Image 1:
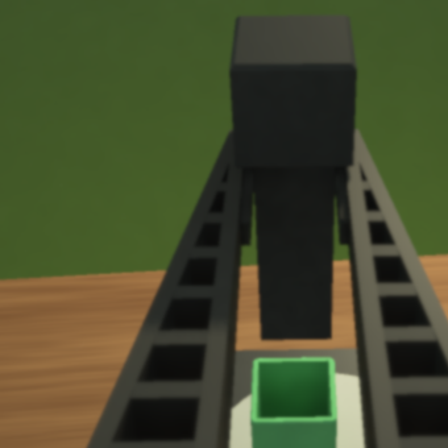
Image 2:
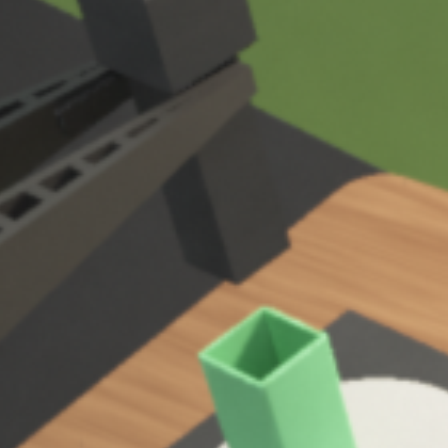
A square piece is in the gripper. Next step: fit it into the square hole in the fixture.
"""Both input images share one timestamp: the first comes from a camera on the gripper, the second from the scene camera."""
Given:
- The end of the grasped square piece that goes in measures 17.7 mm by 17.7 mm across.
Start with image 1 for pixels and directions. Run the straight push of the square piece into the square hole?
Yes. It's lined up and straight, so slide it straight in.
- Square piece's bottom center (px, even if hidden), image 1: x=296, y=317
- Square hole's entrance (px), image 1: x=293, y=388
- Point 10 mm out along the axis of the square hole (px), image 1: x=293, y=363
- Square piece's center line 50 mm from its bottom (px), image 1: x=294, y=155
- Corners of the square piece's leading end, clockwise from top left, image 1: x=266, y=297, x=325, y=296, x=327, y=339, x=264, y=340
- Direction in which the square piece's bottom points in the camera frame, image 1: [-0.01, 0.82, 0.57]
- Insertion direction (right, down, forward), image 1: [-0.01, 0.82, 0.57]
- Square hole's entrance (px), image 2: x=262, y=345
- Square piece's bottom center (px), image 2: x=239, y=257
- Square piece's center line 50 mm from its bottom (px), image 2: x=184, y=73
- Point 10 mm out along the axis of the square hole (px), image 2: x=252, y=312
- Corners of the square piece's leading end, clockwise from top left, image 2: x=192, y=265, x=241, y=230, x=287, y=250, x=238, y=286
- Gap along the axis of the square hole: 2.62 cm
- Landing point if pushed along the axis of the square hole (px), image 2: x=265, y=345
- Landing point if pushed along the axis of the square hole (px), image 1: x=296, y=386
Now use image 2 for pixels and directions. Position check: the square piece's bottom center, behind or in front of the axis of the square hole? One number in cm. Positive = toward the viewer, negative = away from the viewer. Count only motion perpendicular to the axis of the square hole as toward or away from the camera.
0.04
